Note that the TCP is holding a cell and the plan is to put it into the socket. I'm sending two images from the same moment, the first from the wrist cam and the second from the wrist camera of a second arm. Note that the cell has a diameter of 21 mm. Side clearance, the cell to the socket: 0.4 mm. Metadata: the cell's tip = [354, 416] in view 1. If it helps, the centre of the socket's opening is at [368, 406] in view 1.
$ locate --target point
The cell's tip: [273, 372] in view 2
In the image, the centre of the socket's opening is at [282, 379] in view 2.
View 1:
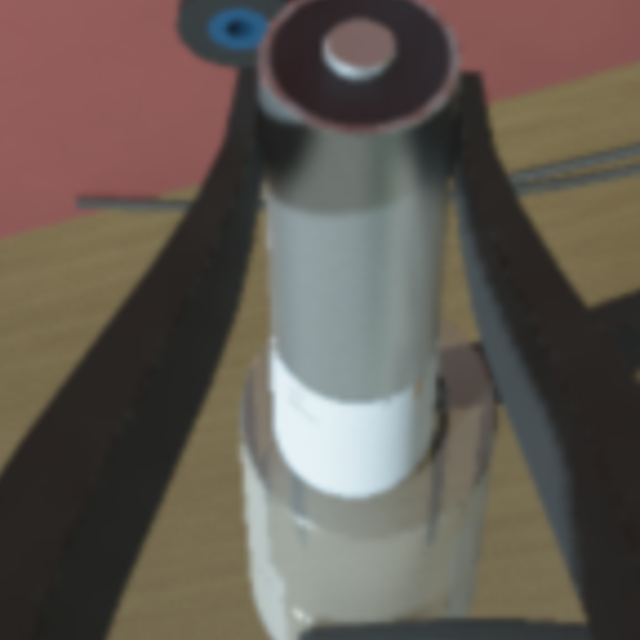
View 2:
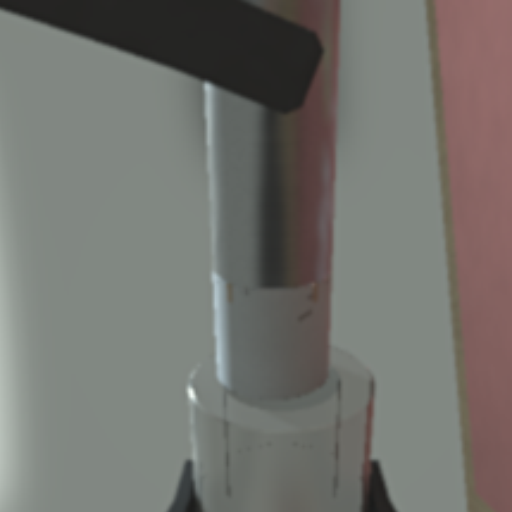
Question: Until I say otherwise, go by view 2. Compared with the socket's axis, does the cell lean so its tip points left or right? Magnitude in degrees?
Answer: 0°
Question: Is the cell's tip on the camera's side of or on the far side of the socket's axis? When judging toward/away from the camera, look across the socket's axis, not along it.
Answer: Far side
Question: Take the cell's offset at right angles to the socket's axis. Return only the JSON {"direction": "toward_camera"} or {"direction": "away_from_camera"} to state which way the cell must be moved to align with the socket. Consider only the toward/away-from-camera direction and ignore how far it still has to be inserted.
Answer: {"direction": "toward_camera"}
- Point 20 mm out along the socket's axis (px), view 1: [371, 320]
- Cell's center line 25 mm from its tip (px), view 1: [356, 306]
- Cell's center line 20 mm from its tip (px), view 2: [272, 273]
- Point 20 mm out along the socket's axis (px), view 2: [282, 279]
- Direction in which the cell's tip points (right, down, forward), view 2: [0.00, 0.91, 0.42]
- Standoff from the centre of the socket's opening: 0.03 cm
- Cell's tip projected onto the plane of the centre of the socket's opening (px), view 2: [273, 374]
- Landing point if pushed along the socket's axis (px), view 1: [354, 417]
